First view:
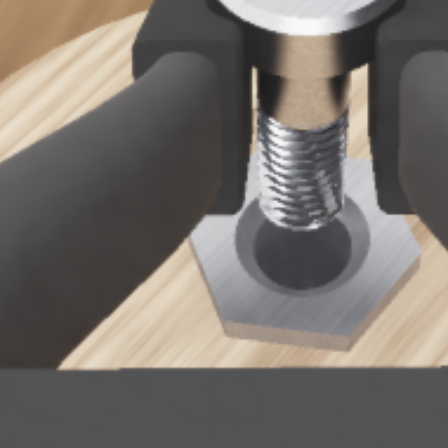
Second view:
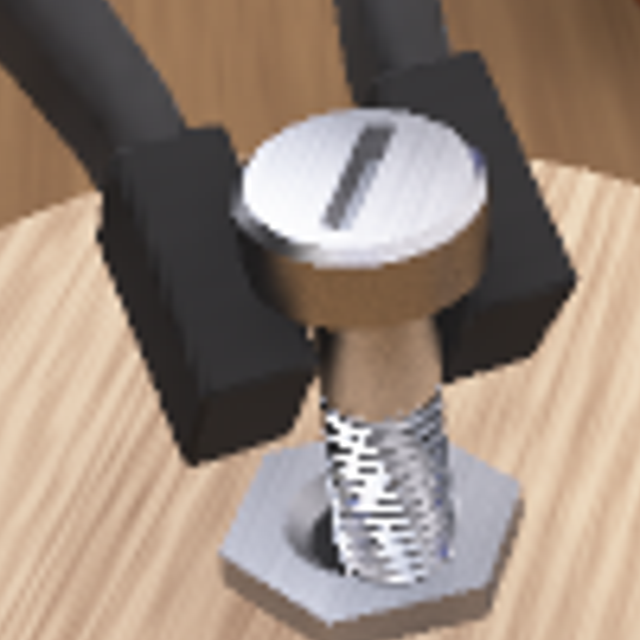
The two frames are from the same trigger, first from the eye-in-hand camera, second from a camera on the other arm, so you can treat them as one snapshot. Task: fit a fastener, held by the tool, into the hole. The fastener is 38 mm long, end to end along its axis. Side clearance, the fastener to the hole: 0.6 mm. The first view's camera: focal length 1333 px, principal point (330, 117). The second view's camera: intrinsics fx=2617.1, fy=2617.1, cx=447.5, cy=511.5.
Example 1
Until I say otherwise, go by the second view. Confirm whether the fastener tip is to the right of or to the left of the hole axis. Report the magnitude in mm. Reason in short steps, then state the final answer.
Bottom at (397, 547), hole at (372, 517)
Gap along the axis ≈ 0.4 mm
Pushed straight in, it lands at (397, 551)
Its miss has a component of 22.1 px to the right
Scale that way ≈ 11.88 px/mm
Offset = 22.1 / 11.88 = 1.9 mm
=> Right, 1.9 mm
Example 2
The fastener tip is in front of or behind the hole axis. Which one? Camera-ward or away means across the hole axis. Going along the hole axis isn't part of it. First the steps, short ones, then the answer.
The second view: bottom at (397, 547), hole at (372, 517)
The first view: bottom at (300, 198), hole at (302, 237)
Let g be the gap along the axis, d the offset away from the second view's camera, and s the offset to the right in the second view
s ≈ 1.9 mm
In the second view it looks -2.7 mm out along the axis: 0.76 g + 0.65 d = -2.7
In the first view it looks 4.5 mm out along the axis: 0.53 g - 0.79 d + 0.3 s = 4.5
Solving: g = 0.4 mm, d = -4.7 mm
=> In front
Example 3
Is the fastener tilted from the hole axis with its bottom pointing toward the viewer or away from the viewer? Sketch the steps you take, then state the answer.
If it were straight, the fastener would be seen about 49° from end-on
It's seen about 46° from end-on
Its rear end leans 49 - 46 = 3° toward the viewer, so its bottom points away from the viewer
=> Away
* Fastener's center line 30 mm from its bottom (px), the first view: (305, 13)
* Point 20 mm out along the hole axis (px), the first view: (300, 131)
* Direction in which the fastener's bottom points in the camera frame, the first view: [-0.03, 0.64, 0.77]
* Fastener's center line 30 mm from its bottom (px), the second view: (367, 263)
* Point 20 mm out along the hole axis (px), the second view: (353, 327)
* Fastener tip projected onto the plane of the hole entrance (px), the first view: (300, 199)
